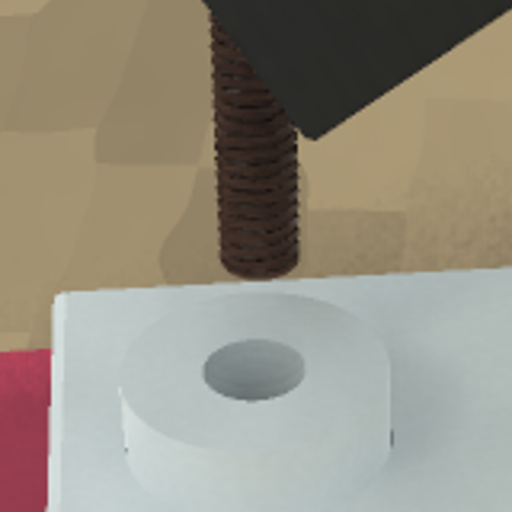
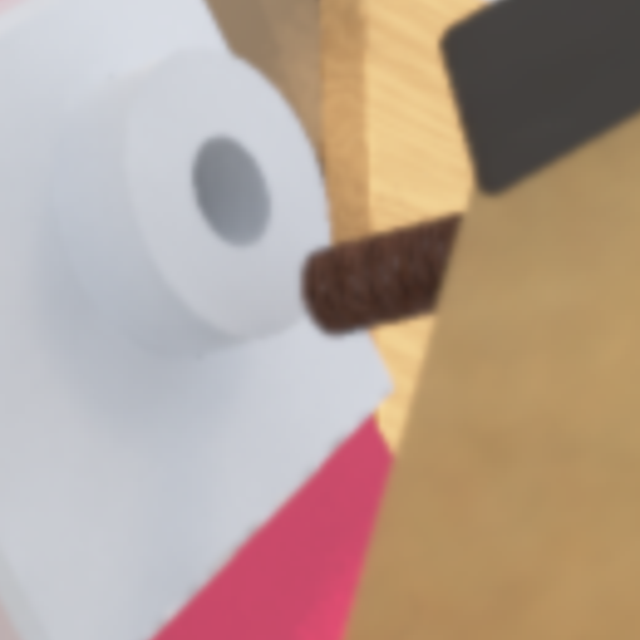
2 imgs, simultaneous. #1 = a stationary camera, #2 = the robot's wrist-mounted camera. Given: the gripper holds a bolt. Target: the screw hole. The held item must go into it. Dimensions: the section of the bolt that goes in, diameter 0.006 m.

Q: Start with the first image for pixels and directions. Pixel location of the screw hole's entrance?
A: (254, 369)
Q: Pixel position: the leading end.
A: (259, 260)
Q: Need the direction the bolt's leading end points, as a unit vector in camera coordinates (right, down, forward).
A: [0.02, 0.80, 0.60]
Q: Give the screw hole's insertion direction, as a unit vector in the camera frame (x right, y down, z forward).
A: [0.04, 0.78, 0.62]
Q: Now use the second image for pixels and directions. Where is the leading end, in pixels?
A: (326, 293)
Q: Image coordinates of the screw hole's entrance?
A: (232, 191)
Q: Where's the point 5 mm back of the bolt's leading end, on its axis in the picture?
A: (388, 277)
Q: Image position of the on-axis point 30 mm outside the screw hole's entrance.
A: (628, 55)
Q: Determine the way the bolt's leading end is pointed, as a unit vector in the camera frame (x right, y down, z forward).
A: [-0.75, 0.23, 0.62]
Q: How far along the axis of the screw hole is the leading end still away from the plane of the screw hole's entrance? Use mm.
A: 3.9 mm
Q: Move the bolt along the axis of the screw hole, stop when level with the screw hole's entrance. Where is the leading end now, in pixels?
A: (280, 306)
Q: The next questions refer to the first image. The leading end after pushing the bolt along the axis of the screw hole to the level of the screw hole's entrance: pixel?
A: (262, 304)
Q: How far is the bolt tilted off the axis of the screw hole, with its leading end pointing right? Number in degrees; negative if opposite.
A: -1
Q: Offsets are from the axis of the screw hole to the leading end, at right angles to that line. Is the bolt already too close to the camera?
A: No
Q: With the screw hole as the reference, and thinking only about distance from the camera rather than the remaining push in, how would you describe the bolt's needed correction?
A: Closer to the camera
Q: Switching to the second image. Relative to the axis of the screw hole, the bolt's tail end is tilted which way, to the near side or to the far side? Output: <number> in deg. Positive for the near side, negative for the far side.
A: 1
